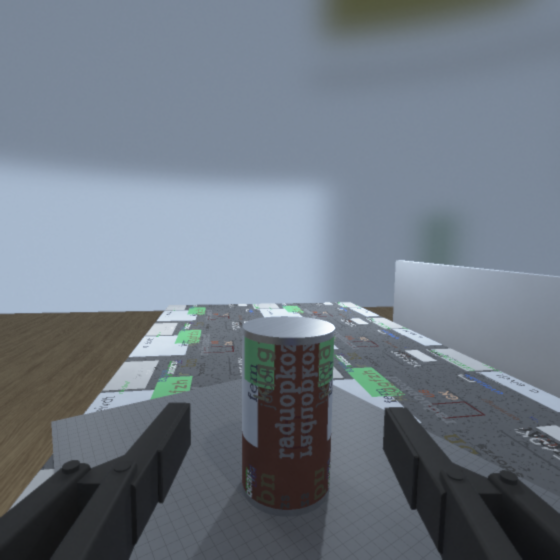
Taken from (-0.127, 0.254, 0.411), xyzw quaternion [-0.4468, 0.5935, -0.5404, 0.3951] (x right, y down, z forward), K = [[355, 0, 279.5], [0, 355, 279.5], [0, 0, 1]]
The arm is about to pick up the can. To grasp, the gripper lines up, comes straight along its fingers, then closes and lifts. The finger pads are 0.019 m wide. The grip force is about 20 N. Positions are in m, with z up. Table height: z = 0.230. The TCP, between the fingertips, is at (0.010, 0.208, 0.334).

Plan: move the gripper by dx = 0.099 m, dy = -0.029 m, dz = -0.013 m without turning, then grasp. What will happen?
It's held firmly, and lifts cleanly.

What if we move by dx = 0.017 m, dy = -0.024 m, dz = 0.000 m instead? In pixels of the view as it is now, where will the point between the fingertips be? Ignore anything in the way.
(321, 402)

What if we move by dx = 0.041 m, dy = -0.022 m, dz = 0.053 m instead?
(303, 287)
